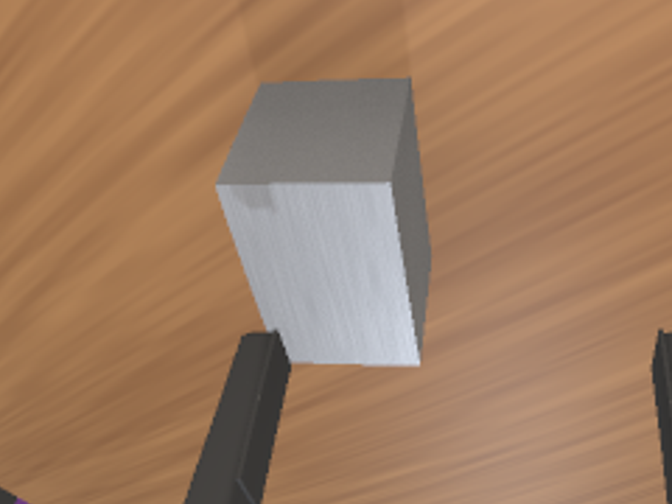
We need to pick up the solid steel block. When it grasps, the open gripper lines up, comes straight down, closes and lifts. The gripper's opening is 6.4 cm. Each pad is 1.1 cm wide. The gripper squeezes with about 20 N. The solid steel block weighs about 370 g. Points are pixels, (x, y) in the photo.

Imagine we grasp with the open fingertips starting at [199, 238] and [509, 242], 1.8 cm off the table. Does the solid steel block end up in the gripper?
Yes.
